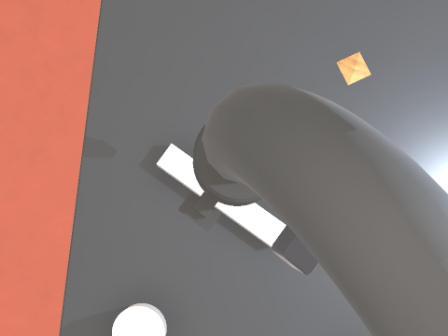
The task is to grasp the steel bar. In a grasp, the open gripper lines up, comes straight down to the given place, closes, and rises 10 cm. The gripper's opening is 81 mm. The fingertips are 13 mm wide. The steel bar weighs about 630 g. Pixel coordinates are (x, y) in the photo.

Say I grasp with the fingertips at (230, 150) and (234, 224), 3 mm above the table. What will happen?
A finger hits the steel bar on the way in.
